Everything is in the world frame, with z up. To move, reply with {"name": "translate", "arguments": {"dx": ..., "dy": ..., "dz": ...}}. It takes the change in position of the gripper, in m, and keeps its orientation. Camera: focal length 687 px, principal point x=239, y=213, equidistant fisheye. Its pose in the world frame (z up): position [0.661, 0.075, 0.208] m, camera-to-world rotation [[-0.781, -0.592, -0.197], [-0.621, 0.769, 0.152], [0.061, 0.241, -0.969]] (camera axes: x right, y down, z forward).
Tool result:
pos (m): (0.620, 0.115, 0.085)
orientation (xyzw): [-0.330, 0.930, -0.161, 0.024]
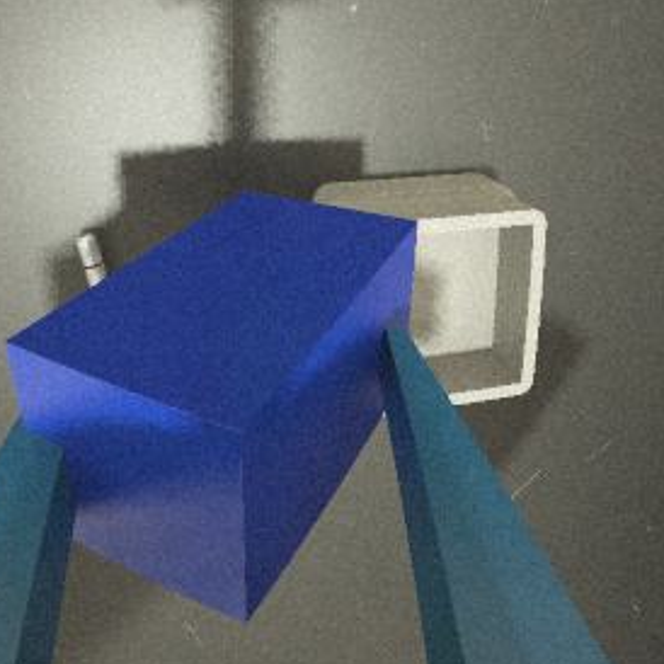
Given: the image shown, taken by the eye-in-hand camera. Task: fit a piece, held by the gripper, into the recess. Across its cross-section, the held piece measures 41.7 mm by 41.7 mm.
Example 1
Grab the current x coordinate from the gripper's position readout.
0.620
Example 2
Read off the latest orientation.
[-0.330, 0.930, -0.161, 0.024]
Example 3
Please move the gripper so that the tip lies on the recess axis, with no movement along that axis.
{"name": "translate", "arguments": {"dx": -0.040, "dy": -0.011, "dz": 0.000}}
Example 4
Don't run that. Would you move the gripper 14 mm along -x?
{"name": "translate", "arguments": {"dx": -0.014, "dy": 0.000, "dz": 0.000}}
